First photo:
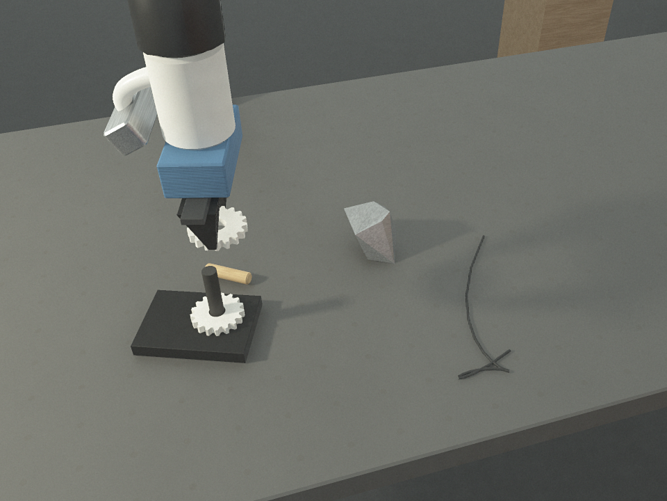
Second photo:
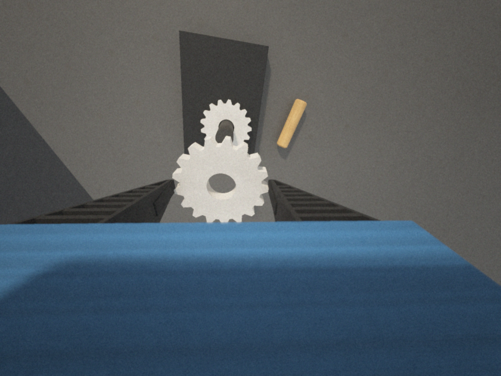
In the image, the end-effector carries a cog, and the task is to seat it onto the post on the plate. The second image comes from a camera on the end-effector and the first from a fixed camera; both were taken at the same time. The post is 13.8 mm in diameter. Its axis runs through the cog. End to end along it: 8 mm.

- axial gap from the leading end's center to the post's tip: 44.8 mm
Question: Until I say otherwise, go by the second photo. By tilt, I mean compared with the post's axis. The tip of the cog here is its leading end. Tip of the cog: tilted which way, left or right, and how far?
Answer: 3° to the right
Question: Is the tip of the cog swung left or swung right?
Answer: It's swung right.
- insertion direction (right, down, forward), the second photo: [-0.08, -0.46, 0.88]
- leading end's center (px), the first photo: [218, 231]
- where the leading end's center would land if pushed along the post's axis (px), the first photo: [225, 270]
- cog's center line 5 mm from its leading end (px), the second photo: [221, 184]
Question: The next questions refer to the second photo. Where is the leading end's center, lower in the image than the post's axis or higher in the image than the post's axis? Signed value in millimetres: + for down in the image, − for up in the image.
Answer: 15.0
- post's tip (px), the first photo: [208, 270]
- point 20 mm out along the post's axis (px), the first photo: [205, 253]
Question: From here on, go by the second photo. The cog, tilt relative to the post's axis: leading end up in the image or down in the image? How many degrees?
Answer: 0°
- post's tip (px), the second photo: [224, 138]
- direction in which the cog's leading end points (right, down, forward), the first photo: [0.03, 0.74, 0.67]
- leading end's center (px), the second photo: [222, 181]
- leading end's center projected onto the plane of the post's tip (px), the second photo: [225, 157]
